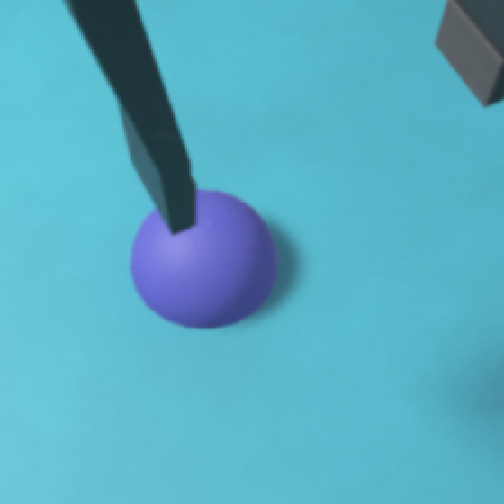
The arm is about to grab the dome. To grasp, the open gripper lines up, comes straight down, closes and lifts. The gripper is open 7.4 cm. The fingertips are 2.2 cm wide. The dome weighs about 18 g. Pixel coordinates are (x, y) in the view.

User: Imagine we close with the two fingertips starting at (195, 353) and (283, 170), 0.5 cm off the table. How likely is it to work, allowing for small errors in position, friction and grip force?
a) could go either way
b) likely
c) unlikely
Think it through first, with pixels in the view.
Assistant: Way in: clear.
The fingers overlap it by 1.9 cm from their tips.
Width at the pads: 4.6 cm
Once gripped, the pads press on it about 15° from head-on.
Weight: about 18 g
Center of mass: (204, 249), 1.1 cm horizontally from the middle of where it's gripped
The pads can hold that.
Answer: b
